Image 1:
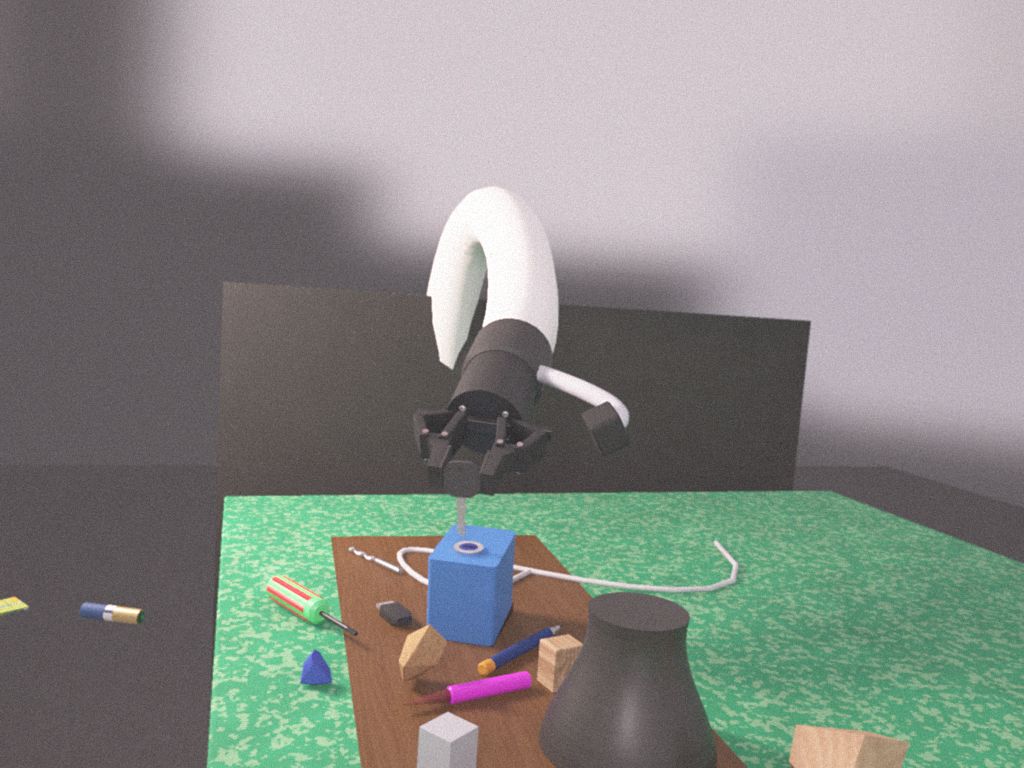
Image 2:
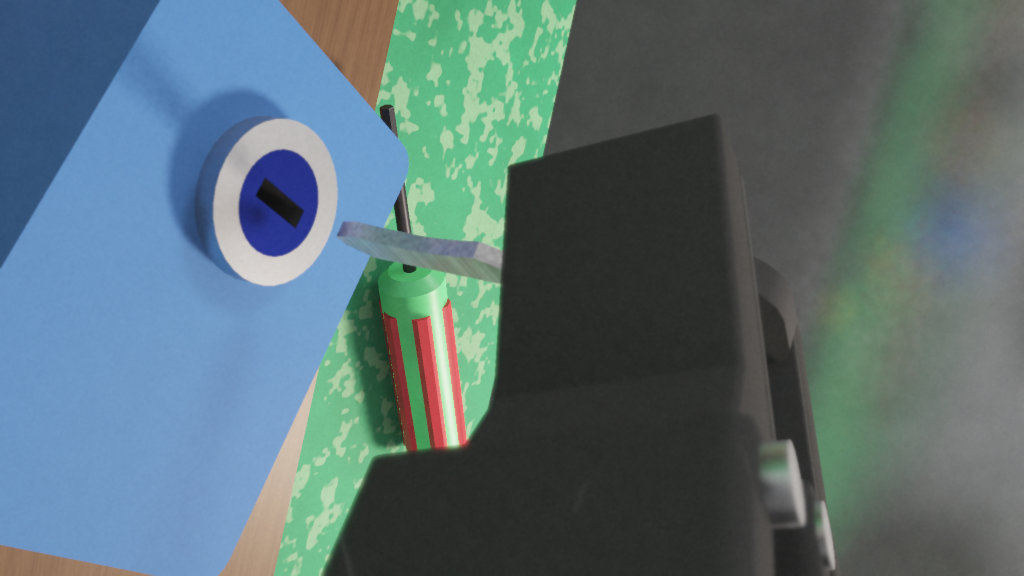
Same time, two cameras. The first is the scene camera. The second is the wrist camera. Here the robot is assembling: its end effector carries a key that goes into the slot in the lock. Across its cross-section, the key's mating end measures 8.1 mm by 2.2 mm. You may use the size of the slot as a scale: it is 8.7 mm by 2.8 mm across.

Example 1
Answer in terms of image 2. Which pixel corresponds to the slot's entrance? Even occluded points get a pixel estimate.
(280, 203)
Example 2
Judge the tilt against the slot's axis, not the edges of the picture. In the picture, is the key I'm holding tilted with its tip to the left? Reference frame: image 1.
No
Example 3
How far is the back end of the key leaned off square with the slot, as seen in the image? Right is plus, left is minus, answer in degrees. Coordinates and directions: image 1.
-3°
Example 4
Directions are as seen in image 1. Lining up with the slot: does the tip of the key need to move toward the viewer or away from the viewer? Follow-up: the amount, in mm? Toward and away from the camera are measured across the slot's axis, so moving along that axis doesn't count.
1.5 mm toward
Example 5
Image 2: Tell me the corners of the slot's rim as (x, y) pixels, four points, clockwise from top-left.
(264, 177), (304, 210), (295, 228), (254, 195)
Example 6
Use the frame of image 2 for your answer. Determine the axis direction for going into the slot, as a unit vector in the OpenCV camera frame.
[-0.86, -0.20, 0.47]
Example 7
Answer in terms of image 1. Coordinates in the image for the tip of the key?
(463, 535)
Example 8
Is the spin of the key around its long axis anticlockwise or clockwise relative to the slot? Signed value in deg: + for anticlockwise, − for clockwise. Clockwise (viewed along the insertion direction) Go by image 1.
0
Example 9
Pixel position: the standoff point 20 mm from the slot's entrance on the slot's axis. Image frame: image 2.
(402, 228)
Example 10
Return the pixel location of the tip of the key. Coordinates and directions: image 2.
(344, 233)
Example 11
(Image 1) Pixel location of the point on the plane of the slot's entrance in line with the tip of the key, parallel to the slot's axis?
(462, 545)
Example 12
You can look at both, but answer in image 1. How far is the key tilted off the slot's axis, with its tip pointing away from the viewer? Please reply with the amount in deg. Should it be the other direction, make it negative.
1
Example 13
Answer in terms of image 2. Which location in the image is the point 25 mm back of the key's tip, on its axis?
(513, 266)
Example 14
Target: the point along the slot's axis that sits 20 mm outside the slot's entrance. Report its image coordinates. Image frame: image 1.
(469, 521)
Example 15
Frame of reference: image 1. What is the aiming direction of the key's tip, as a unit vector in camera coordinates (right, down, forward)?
[0.00, 0.97, 0.24]
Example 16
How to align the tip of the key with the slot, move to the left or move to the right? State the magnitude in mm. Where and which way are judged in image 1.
4.4 mm right
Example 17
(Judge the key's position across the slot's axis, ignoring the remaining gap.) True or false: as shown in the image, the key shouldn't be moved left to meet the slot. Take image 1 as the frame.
True
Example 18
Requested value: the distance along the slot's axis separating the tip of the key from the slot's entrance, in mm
7.8
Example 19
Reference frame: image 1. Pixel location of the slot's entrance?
(468, 546)
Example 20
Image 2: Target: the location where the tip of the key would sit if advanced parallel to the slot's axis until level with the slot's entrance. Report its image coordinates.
(299, 223)
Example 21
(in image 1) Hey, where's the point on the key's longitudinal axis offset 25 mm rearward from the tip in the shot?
(462, 503)
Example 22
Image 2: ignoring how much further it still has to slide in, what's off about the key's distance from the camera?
it's too far
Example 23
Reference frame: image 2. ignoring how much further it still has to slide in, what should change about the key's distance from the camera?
make it closer
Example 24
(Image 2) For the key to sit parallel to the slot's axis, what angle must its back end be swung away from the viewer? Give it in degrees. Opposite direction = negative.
-3
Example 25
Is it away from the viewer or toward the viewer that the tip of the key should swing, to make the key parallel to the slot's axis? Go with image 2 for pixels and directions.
away
